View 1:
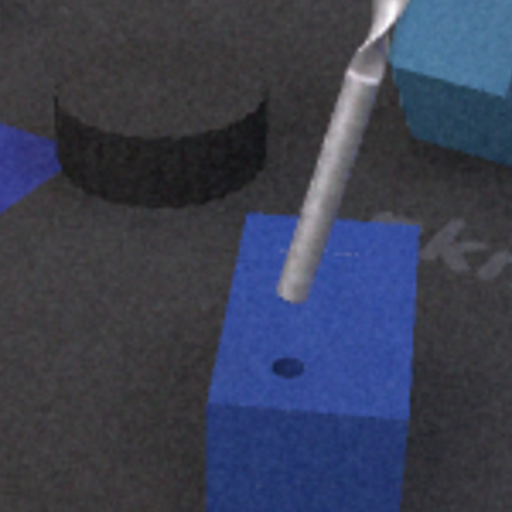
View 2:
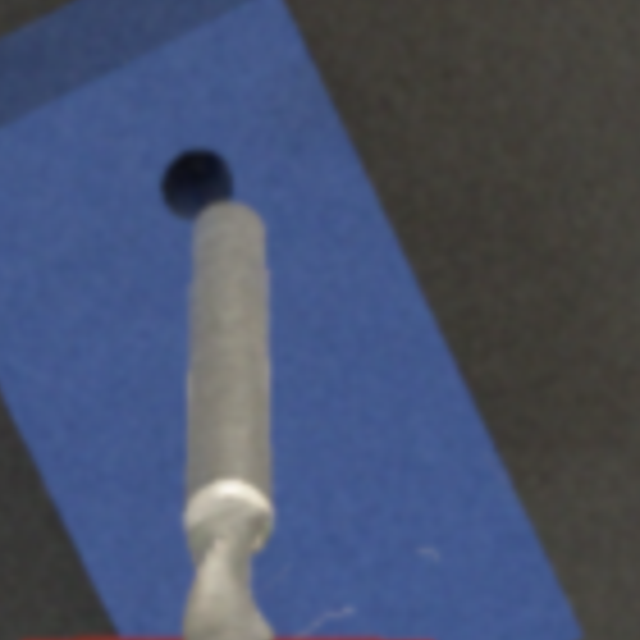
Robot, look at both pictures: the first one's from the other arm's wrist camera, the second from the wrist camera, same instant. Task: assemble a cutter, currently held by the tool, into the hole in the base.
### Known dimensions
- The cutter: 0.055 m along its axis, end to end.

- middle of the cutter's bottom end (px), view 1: (291, 296)
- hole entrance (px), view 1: (288, 367)
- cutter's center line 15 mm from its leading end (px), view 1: (334, 165)
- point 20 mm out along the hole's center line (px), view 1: (295, 203)
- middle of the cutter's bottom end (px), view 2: (228, 233)
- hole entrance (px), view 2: (197, 185)
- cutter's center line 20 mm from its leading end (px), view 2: (228, 459)
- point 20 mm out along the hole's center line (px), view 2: (272, 299)
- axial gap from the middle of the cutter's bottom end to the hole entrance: 9.1 mm
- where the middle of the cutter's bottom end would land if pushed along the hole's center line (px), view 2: (196, 185)
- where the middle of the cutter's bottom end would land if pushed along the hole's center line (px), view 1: (288, 367)

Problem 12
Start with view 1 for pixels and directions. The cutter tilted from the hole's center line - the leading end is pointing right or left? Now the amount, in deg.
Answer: left, 14°

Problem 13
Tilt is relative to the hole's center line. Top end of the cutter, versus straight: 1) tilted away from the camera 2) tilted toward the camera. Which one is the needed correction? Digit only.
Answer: 2
